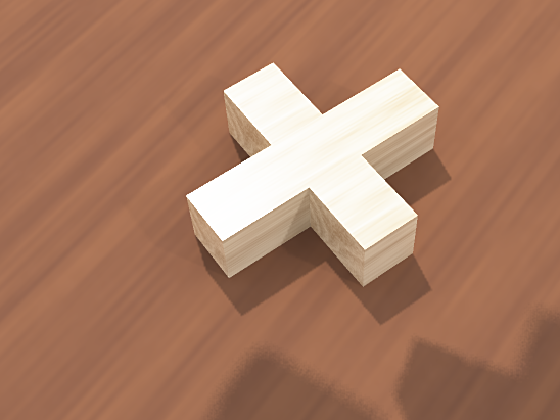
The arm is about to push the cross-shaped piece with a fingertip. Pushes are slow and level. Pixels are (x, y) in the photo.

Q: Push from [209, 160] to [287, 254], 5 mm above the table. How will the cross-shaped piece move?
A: It slides, and turns counterclockwise by about 40° (seen from above).
